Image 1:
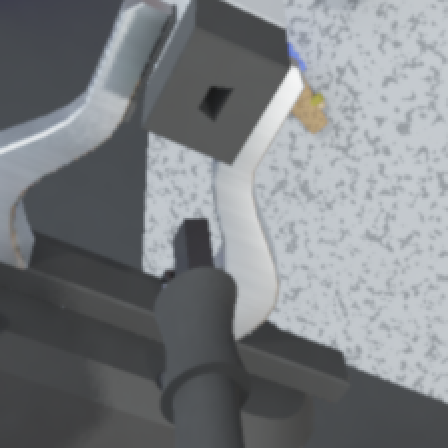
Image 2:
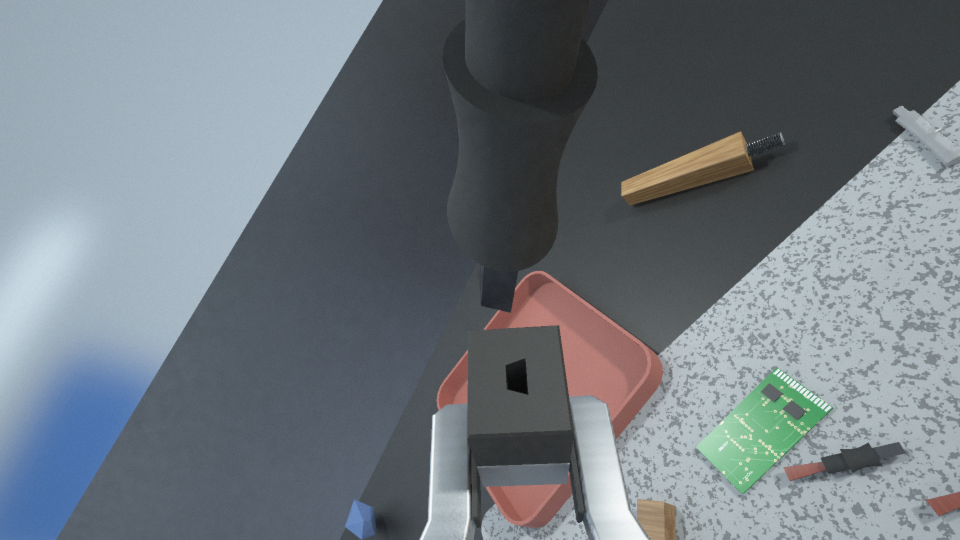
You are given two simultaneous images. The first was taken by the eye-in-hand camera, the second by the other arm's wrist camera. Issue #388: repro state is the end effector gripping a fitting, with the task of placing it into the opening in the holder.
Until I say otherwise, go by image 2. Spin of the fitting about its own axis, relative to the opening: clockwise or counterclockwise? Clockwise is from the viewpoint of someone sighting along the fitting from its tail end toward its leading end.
counterclockwise
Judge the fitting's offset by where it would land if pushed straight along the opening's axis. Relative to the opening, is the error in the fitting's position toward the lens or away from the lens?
Toward the lens
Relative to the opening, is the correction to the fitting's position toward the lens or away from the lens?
Away from the lens
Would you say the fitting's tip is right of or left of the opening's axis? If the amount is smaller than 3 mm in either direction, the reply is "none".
none
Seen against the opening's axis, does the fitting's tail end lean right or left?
right
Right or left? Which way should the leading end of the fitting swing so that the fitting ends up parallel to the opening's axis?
right
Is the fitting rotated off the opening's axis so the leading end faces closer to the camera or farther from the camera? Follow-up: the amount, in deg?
4° farther
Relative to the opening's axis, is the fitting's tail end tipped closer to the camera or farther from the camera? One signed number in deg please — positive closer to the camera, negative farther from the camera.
+4
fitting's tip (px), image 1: [188, 231]
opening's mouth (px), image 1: [214, 101]
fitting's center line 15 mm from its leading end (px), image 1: [198, 329]
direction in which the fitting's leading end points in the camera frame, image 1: [-0.02, -0.74, 0.67]
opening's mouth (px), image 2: [516, 376]
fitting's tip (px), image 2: [493, 290]
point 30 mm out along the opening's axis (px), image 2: [503, 229]
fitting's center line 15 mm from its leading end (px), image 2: [506, 174]
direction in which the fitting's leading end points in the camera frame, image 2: [-0.03, 0.58, 0.81]
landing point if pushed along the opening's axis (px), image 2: [507, 400]
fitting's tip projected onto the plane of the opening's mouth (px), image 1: [193, 118]
